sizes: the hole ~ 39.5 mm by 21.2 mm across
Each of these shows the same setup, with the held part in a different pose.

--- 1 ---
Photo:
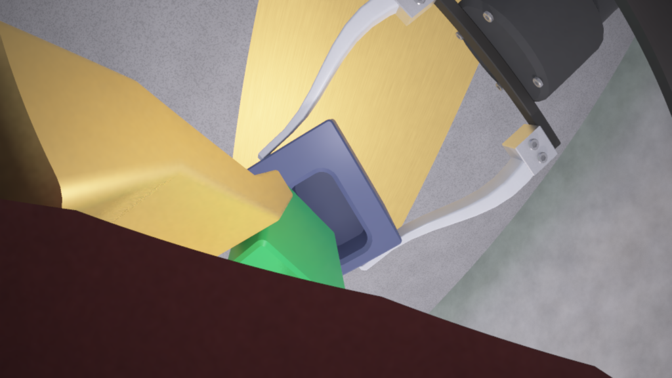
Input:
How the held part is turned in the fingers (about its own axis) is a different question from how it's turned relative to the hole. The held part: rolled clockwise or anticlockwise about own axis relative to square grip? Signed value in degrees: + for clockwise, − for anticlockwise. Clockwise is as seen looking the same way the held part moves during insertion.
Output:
-9

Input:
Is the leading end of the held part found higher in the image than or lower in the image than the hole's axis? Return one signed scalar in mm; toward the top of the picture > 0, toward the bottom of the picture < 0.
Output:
10.9
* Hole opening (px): (328,218)
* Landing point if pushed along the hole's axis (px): (301,194)
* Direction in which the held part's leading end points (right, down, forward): [-0.10, -0.38, 0.92]

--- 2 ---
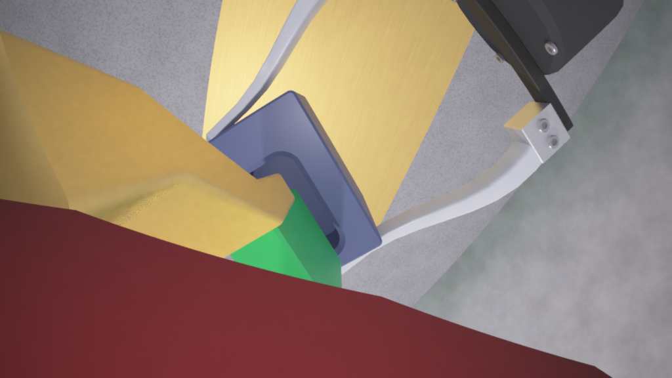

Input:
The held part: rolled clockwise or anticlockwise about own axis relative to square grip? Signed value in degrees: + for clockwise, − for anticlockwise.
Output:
0

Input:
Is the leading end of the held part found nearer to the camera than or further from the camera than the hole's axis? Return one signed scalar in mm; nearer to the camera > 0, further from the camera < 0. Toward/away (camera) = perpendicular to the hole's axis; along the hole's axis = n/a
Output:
-5.1
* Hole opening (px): (291,214)
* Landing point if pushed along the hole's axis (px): (303,231)
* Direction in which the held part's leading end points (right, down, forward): [0.00, -0.19, 0.98]

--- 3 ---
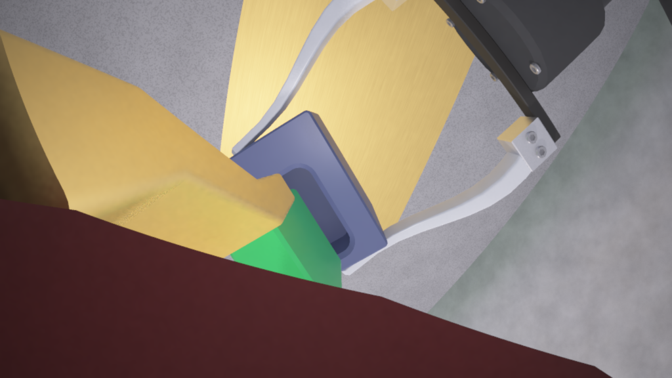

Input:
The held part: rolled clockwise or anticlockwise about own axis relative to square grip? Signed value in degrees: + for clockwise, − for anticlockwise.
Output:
0

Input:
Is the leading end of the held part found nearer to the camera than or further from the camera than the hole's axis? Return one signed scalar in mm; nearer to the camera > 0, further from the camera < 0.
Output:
0.0
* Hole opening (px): (307,219)
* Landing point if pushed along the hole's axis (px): (307,219)
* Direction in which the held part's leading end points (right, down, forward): [0.00, -0.19, 0.98]

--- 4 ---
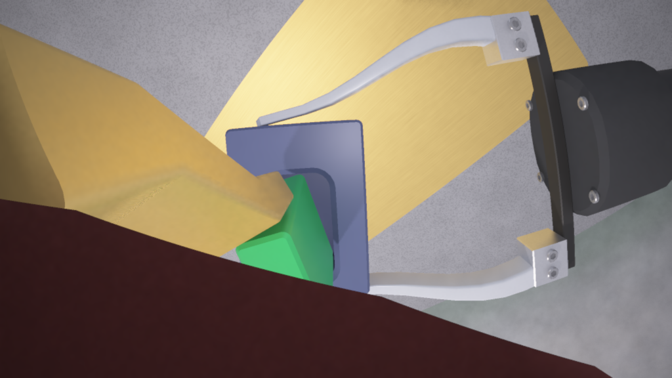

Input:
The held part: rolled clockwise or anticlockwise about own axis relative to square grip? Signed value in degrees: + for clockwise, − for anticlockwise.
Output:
13

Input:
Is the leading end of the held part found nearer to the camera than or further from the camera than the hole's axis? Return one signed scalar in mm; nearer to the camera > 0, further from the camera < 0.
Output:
4.1
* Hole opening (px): (301,230)
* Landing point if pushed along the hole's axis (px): (301,218)
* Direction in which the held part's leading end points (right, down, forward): [-0.01, -0.33, 0.94]

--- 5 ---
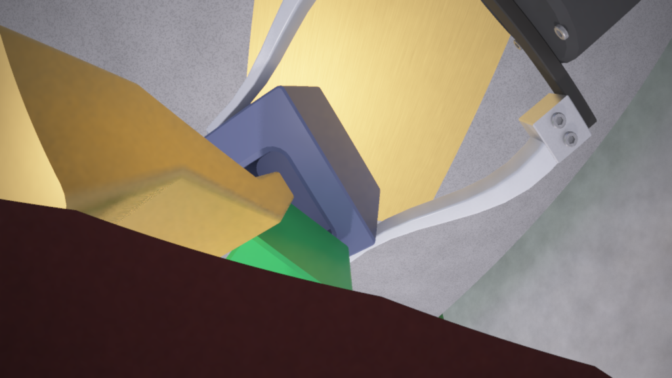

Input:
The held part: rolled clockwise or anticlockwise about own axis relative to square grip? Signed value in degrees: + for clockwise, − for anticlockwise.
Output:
-21

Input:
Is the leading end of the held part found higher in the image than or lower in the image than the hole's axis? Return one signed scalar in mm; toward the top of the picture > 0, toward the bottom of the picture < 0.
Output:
-7.5
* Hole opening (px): (282,209)
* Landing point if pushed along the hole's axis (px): (304,231)
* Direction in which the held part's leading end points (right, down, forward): [0.00, -0.19, 0.98]

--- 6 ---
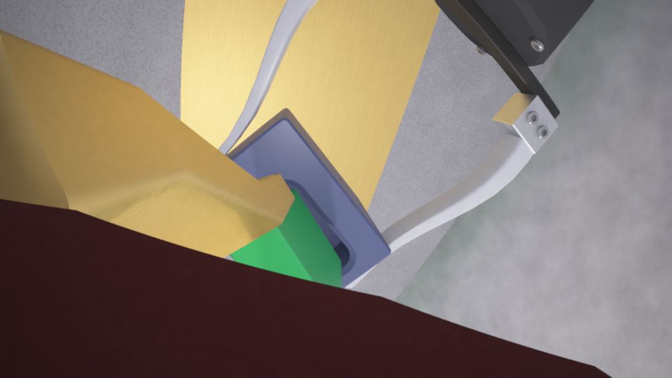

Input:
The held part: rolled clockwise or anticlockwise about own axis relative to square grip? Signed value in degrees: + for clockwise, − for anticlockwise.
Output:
0

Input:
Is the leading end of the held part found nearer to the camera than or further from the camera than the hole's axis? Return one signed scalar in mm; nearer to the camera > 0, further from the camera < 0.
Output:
2.6
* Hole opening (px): (300,239)
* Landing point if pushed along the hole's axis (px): (302,232)
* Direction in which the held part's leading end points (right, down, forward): [0.00, -0.19, 0.98]

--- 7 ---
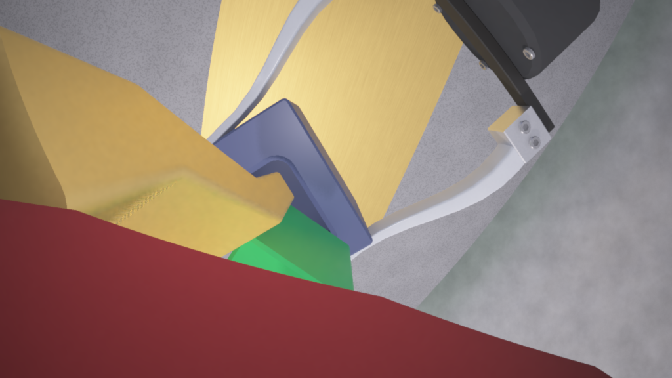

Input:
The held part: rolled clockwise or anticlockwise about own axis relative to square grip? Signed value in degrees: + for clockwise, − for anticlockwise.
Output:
-23

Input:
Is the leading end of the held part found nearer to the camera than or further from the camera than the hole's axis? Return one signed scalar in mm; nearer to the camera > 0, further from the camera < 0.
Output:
-2.5
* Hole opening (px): (285,215)
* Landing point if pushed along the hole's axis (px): (304,226)
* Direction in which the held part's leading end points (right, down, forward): [0.00, -0.19, 0.98]

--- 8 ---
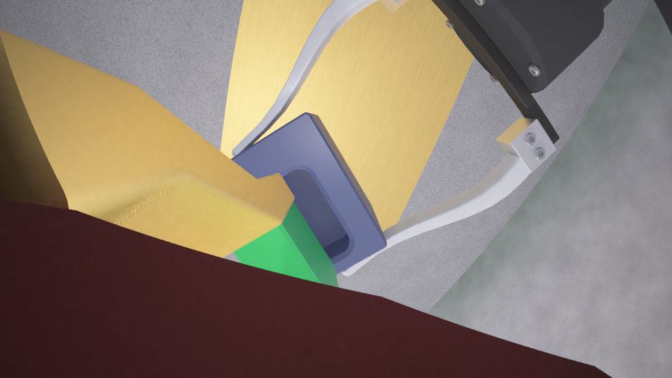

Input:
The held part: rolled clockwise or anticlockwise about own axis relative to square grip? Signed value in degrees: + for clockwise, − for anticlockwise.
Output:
0

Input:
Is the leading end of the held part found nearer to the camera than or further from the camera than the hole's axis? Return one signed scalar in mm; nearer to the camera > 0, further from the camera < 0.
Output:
-2.1
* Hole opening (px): (307,220)
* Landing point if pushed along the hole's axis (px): (301,223)
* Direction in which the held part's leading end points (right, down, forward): [-0.07, -0.12, 0.99]
